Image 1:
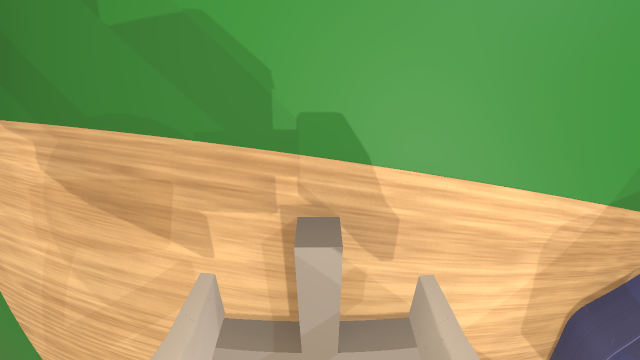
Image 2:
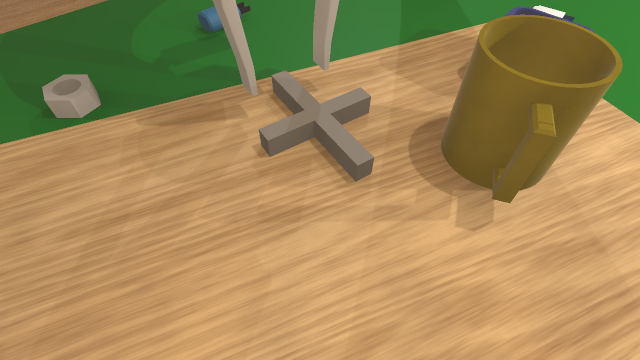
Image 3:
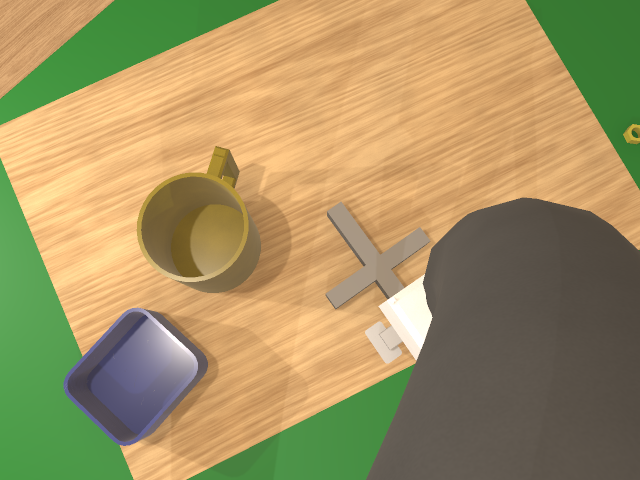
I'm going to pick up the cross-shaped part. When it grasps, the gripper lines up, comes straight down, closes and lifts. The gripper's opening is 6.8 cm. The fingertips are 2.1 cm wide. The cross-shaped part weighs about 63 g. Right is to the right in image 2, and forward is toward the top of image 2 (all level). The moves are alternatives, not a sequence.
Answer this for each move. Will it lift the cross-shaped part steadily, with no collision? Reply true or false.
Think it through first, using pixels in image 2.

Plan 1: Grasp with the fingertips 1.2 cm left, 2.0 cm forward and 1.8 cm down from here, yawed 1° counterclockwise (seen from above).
Open fingertips: (246, 91) and (306, 69)
Their height above the table: 0.8 cm
Way in: clear.
The fingers overlap it by 1.1 cm from their tips.
Width at the pads: 1.5 cm
Once gripped, the pads press on it head-on.
Weight: about 63 g
Center of mass: (317, 120), 6.7 cm horizontally from the middle of where it's gripped
The pads can hold that.
Answer: true

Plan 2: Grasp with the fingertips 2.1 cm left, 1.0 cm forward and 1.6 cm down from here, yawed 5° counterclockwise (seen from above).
Open fingertips: (235, 97) and (295, 72)
Their height above the table: 1.0 cm
Way in: clear.
The fingers overlap it by 0.9 cm from their tips.
Width at the pads: 1.6 cm
Once gripped, the pads press on it head-on.
Weight: about 63 g
Center of mass: (317, 120), 6.6 cm horizontally from the middle of where it's gripped
The pads can hold that.
Answer: true

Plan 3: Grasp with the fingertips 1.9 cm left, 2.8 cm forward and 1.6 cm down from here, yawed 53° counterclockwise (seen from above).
Open fingertips: (264, 94) and (275, 54)
Their height above the table: 1.0 cm
Way in: clear.
The fingers overlap it by 0.9 cm from their tips.
They only catch its edge, so the first finger pushes it aside.
Answer: false

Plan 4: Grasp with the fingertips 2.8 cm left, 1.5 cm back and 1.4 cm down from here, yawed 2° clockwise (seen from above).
Open fingertips: (221, 110) and (289, 87)
Their height above the table: 1.2 cm
Way in: a finger hits the cross-shaped part at (299, 84).
Answer: false

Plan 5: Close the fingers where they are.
Open fingertips: (253, 88) and (318, 65)
Their height above the table: 2.6 cm
Way in: clear.
Between the pads: nothing. They close 0.7 cm short of it.
Answer: false

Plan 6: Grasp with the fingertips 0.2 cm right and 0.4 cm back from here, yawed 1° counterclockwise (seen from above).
Open fingertips: (255, 91) and (320, 67)
Their height above the table: 2.6 cm
Way in: clear.
Between the pads: nothing. They close 0.6 cm short of it.
Answer: false
